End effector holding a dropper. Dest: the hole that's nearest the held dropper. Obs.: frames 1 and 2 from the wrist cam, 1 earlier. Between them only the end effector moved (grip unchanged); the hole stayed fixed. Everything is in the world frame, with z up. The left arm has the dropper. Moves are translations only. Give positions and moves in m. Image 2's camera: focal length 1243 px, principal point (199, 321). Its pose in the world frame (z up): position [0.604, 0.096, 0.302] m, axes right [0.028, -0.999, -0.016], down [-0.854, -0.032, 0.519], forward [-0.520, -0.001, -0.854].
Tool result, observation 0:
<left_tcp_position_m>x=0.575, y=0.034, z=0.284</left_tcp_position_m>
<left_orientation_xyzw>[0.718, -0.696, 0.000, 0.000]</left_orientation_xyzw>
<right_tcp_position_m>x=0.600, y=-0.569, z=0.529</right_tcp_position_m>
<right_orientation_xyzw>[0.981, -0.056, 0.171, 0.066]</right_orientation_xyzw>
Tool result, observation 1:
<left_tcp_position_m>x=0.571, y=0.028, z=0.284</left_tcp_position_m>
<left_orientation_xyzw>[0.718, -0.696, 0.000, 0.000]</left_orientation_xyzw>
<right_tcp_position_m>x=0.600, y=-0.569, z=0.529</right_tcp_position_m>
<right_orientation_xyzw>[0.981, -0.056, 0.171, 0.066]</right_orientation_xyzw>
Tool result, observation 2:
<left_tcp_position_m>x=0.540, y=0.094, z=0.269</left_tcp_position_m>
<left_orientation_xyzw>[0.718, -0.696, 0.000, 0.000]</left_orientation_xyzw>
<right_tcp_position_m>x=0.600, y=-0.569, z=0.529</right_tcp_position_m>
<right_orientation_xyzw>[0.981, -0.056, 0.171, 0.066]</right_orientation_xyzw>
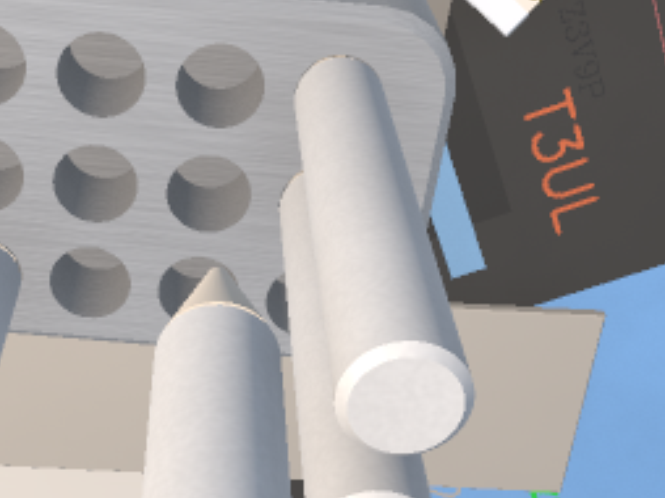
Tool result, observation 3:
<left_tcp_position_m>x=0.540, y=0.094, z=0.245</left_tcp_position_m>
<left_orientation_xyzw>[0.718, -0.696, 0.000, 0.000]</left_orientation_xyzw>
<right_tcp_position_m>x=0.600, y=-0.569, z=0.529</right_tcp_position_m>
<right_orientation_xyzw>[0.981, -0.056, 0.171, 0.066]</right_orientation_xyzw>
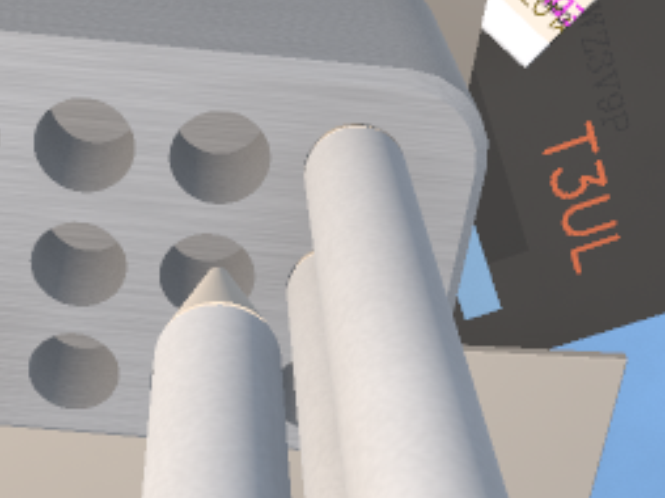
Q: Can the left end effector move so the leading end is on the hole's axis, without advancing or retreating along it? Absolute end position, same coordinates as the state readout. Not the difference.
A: x=0.545, y=0.094, z=0.245
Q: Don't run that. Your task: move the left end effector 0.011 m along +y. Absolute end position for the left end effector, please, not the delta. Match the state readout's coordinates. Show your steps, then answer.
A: Now at x=0.540, y=0.094, z=0.245
Move by x=0.000, y=0.011, z=0.000
x: 0.540 + 0.000 = 0.540
y: 0.094 + 0.011 = 0.105
z: 0.245 + 0.000 = 0.245
Answer: x=0.540, y=0.105, z=0.245
